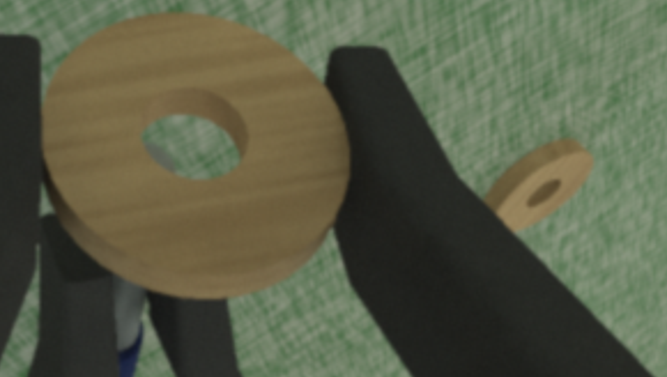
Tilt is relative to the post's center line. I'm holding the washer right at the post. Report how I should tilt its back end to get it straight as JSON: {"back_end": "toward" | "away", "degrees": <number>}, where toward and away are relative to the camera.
{"back_end": "toward", "degrees": 4}
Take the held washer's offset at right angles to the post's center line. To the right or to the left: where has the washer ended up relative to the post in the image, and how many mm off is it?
To the right, 4.7 mm
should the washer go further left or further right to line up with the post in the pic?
further left
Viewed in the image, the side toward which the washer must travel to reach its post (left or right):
Left
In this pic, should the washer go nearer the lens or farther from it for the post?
Farther
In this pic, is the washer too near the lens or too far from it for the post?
Too near
